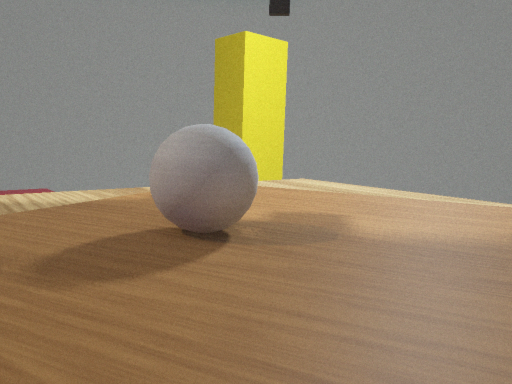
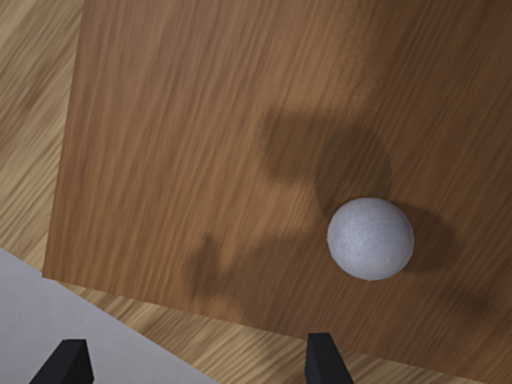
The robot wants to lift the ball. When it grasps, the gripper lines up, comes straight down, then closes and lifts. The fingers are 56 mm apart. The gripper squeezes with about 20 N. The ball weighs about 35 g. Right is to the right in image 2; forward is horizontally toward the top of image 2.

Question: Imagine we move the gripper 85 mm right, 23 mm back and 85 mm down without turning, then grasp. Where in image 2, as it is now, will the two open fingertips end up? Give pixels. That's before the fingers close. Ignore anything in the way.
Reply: (326, 253) and (429, 252)

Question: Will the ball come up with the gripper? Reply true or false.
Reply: false

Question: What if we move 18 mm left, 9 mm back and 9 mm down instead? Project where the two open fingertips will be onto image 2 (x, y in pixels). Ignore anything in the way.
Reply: (44, 359) and (238, 353)
